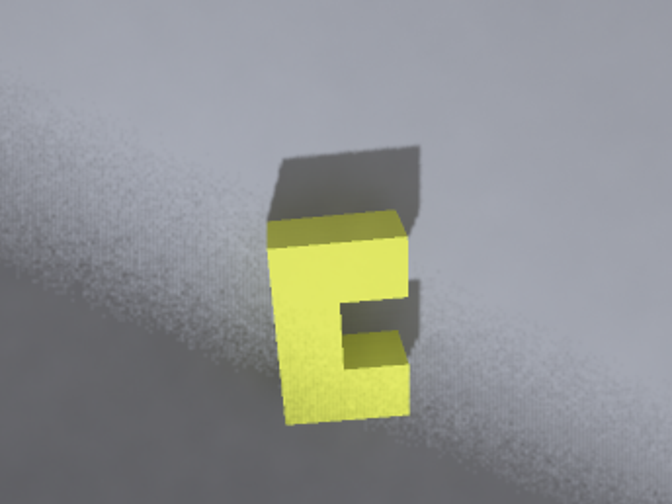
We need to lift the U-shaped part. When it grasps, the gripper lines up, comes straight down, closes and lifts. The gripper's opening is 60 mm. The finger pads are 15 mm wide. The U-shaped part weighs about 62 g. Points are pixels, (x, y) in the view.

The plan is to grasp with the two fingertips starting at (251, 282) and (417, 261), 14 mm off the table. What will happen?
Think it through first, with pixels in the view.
Way in: clear.
The fingers overlap it by 10 mm from their tips.
Width at the pads: 47 mm
Once gripped, the pads press on it head-on.
Weight: about 62 g
Center of mass: (331, 320), 22 mm horizontally from the middle of where it's gripped
The pads can hold that.
Answer: It's held firmly, and lifts cleanly.
